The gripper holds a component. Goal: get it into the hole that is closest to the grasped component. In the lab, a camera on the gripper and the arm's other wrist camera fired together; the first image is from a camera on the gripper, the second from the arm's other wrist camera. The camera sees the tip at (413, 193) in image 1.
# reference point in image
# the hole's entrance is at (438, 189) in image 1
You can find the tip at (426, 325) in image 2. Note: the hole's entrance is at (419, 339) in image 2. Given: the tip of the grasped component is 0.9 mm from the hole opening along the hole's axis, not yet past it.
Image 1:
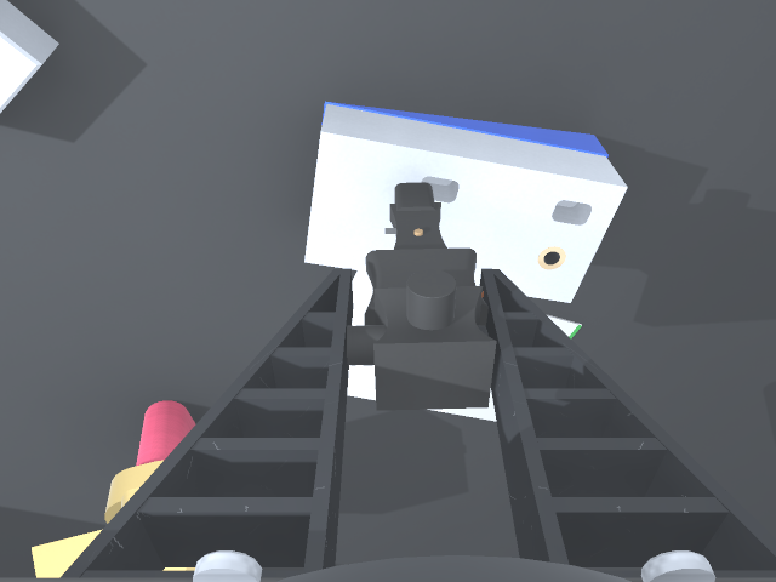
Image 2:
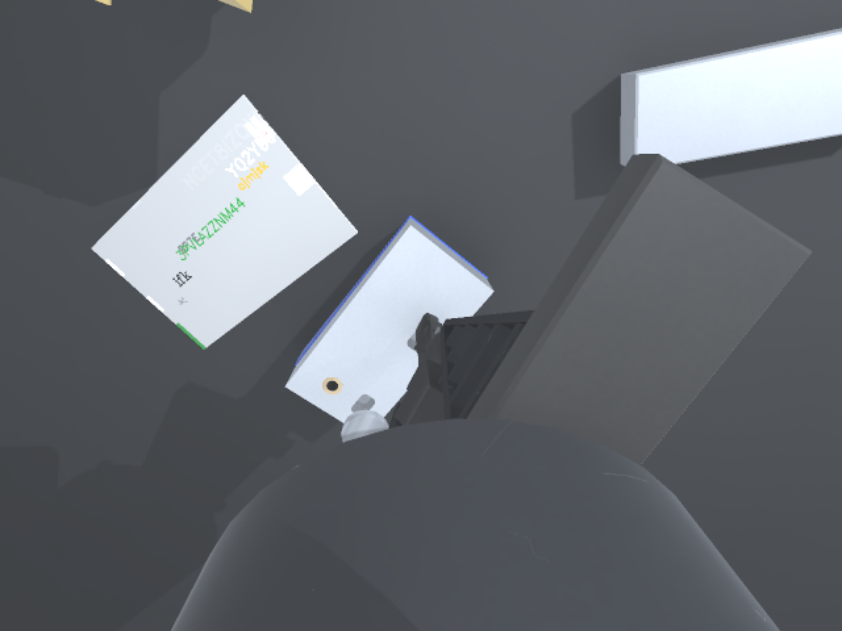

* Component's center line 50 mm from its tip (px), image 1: (429, 335)
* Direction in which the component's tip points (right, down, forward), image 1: [-0.02, -0.61, 0.79]
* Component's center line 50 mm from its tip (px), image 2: (436, 407)
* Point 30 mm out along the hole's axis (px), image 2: (421, 381)
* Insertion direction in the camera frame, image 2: [-0.05, -0.35, 0.93]
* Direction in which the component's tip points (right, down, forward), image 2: [-0.06, -0.37, 0.93]
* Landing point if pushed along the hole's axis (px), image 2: (426, 324)
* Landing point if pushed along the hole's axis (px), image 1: (413, 191)

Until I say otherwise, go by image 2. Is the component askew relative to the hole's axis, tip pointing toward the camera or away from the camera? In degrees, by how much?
Toward, 1°

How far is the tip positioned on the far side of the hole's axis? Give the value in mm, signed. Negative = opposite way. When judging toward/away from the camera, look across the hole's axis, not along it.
-5.2

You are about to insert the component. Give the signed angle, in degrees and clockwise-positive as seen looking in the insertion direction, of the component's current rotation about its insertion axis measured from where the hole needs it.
-12°

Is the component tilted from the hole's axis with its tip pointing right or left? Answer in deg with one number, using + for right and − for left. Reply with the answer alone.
0

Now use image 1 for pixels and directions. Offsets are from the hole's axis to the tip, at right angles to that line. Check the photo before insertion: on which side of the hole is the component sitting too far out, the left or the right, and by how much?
The left, 5.9 mm
